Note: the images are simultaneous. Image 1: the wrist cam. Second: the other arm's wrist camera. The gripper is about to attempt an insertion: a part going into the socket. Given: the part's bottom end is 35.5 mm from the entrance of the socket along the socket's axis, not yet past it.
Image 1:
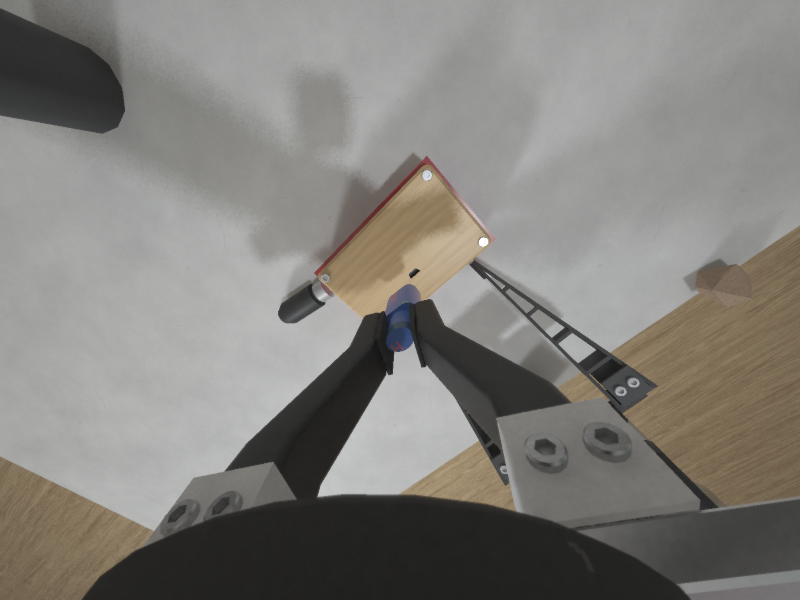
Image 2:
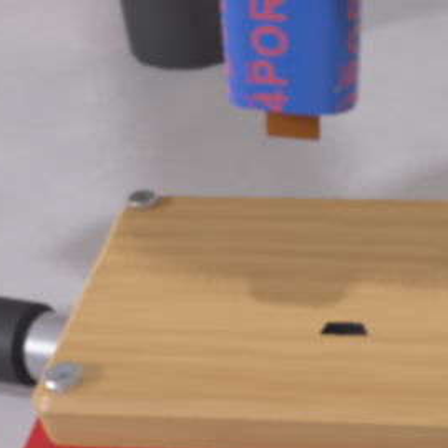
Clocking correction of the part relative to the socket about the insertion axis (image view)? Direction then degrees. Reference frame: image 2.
CCW 5 deg
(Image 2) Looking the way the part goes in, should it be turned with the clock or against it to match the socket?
Against it
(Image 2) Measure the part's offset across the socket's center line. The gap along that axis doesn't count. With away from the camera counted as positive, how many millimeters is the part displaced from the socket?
2.5 mm
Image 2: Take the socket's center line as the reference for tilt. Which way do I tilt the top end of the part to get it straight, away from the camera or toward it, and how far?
Toward the camera, 4 degrees
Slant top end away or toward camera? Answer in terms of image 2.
toward
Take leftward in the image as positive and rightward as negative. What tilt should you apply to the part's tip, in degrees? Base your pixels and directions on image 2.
-3°
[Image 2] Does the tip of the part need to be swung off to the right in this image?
Yes.
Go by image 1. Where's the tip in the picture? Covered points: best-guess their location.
(404, 296)
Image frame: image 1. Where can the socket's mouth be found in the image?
(413, 273)
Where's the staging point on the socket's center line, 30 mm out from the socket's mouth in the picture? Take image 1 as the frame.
(415, 287)
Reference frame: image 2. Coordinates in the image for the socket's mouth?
(344, 328)
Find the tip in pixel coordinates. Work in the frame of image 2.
(294, 134)
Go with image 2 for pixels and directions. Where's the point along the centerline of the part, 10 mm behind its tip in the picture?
(293, 63)
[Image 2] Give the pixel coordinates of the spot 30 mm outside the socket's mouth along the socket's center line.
(340, 175)
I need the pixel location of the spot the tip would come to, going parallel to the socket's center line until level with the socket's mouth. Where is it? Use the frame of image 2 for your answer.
(307, 321)
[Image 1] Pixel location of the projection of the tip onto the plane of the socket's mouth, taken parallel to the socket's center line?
(404, 277)
